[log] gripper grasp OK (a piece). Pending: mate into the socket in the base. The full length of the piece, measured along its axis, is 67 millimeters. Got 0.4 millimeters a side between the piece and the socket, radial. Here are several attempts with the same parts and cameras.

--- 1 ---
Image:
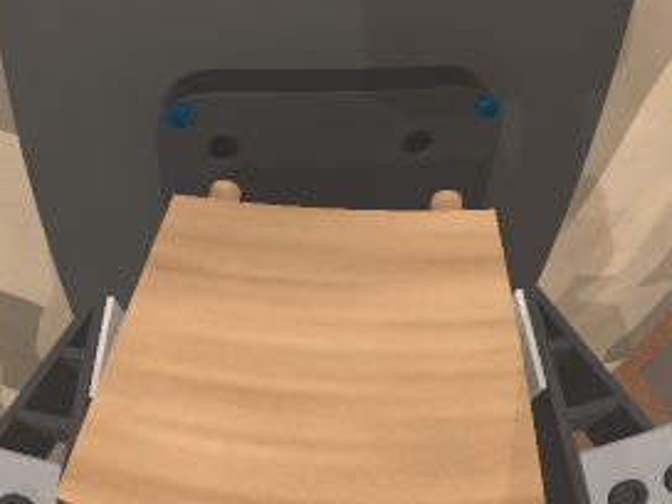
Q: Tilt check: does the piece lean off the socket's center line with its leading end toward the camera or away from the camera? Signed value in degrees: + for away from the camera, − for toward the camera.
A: -0.1
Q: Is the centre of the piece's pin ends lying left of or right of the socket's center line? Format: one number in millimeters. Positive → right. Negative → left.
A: 0
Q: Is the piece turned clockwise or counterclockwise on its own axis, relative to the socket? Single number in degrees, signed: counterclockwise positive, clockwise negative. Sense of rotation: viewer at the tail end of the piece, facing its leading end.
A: 4.2

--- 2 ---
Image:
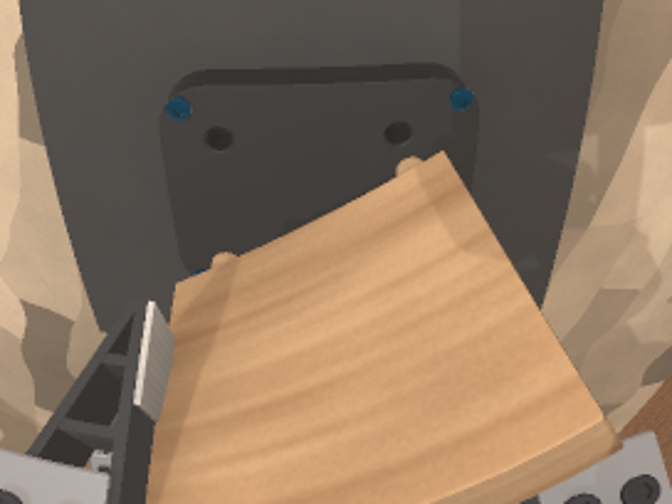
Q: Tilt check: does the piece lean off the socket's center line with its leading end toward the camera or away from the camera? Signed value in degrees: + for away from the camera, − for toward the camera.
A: 2.5
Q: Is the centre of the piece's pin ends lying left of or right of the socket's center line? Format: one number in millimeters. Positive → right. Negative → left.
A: 0
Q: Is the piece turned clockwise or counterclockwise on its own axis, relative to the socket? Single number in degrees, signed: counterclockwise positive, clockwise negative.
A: 29.5

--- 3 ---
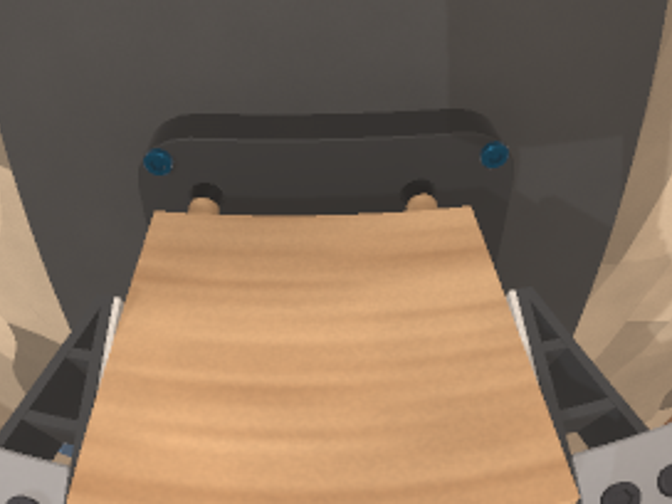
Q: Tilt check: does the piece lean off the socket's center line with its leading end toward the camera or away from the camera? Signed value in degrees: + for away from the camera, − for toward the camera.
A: 0.0
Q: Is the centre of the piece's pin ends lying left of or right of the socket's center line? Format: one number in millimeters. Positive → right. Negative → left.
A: 0
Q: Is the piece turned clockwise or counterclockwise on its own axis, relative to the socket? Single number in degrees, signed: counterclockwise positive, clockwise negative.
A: 0.0
